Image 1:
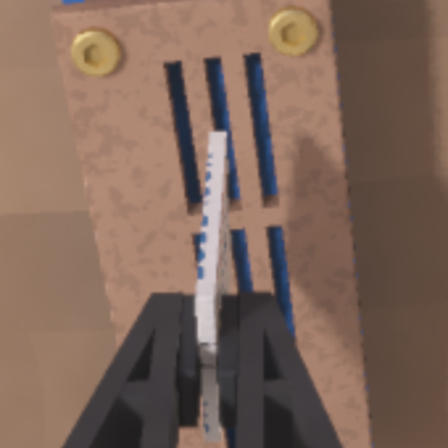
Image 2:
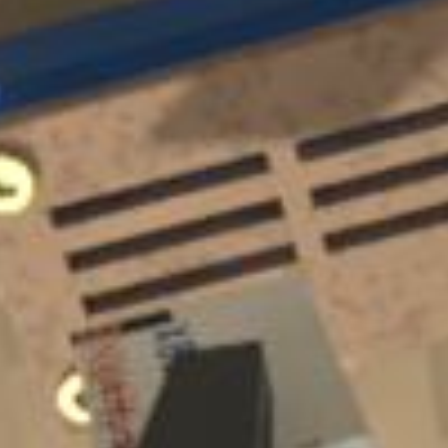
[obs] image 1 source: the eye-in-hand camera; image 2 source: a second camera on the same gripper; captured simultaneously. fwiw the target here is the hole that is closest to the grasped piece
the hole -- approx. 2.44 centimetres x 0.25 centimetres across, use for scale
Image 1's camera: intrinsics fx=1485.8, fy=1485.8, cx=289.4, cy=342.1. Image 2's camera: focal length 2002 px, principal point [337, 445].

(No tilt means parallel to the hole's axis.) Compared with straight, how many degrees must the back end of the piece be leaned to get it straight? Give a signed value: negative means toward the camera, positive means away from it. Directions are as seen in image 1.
-9°
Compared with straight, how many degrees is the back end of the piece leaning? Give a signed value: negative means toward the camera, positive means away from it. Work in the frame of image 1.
+9°
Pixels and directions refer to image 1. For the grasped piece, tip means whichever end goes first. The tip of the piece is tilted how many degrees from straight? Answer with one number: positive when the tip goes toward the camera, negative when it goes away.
+9°
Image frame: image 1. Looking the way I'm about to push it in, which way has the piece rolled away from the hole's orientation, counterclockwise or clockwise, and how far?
Clockwise, 6°.
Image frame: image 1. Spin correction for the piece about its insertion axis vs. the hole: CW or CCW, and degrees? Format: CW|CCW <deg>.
CCW 6
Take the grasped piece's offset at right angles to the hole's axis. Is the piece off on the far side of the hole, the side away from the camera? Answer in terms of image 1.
Yes
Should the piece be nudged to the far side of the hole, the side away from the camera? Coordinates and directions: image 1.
No
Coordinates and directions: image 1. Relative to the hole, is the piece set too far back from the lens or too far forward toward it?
Too far back from the lens, 1.7 mm.
